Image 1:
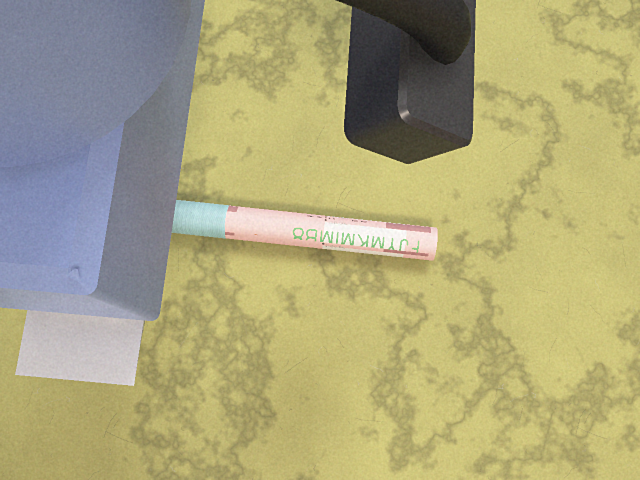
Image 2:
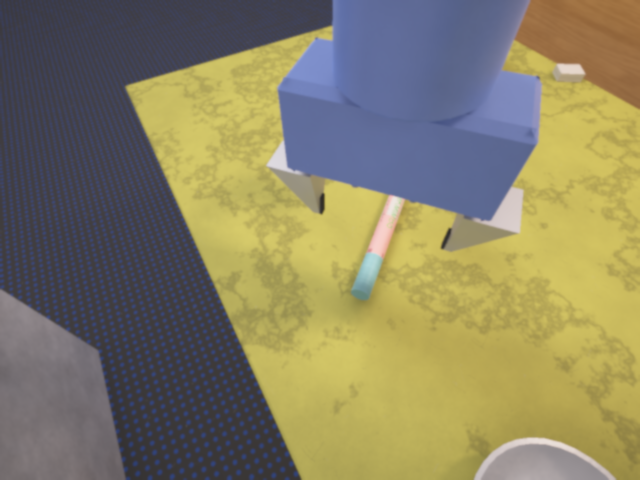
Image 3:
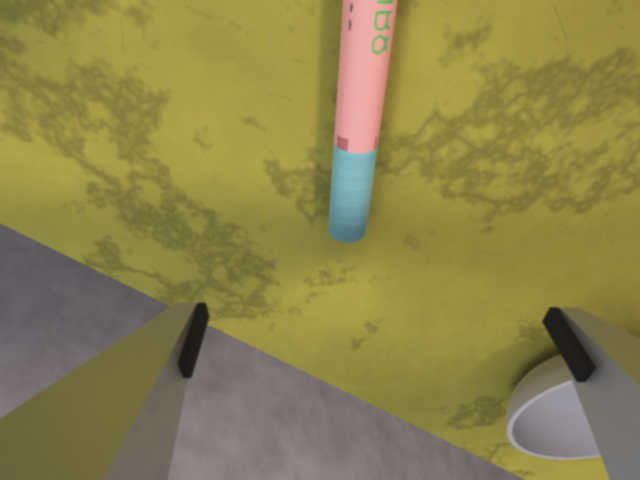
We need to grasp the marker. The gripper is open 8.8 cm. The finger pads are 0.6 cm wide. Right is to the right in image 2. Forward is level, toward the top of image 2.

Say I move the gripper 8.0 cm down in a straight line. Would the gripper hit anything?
Yes.
